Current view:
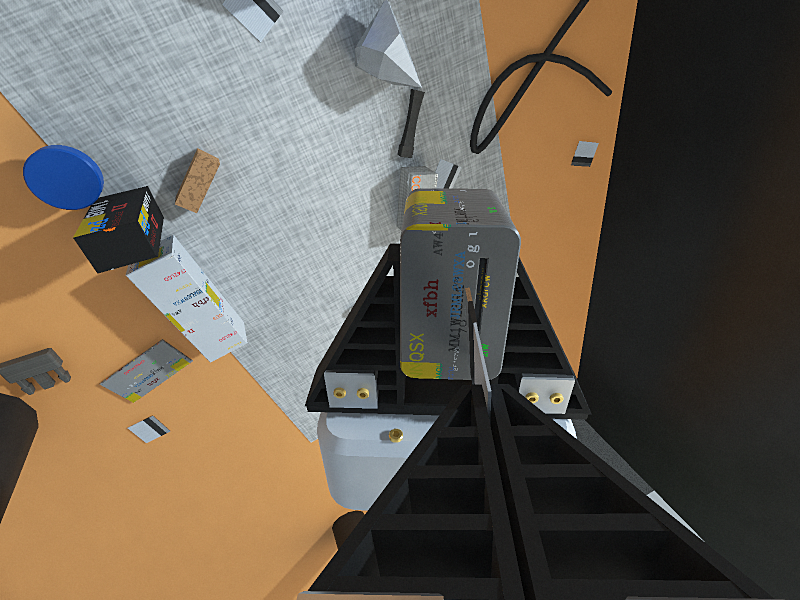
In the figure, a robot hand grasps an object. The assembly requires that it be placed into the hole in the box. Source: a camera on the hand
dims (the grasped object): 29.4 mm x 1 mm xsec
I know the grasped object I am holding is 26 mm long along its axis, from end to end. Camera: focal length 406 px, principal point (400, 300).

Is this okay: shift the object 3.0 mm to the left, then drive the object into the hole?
Not yet. That move goes the wrong way. Tilt the object's rear end 19° nearer to the camera, pivoting on its leading end. Twist it 8° clockwise, as seen from its rear end. Move the object 3.0 mm to the right. Then guide it straight in.
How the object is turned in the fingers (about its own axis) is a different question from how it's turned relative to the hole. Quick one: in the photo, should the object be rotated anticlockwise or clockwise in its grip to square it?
It should be rotated clockwise in its grip.
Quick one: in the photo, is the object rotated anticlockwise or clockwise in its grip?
It's rotated anticlockwise in its grip.
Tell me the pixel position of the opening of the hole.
(478, 312)
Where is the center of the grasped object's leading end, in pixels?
(468, 328)
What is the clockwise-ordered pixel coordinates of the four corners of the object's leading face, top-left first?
(465, 288), (469, 288), (471, 360), (468, 361)
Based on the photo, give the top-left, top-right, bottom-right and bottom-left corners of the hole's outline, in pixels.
(480, 258), (487, 258), (476, 358), (469, 358)
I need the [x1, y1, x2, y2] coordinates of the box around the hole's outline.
[469, 258, 487, 358]
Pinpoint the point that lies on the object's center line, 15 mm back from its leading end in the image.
(479, 381)
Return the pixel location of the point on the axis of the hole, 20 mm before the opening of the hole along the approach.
(488, 360)
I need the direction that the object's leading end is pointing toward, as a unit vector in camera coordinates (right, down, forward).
[-0.04, -0.73, 0.68]
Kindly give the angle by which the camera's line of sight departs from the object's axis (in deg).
53°
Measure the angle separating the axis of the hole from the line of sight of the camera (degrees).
32°
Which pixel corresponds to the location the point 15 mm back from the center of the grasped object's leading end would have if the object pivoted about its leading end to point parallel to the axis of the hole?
(475, 367)
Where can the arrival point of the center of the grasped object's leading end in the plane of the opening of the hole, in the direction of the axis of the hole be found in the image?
(466, 316)
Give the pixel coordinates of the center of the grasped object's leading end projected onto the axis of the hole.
(480, 324)
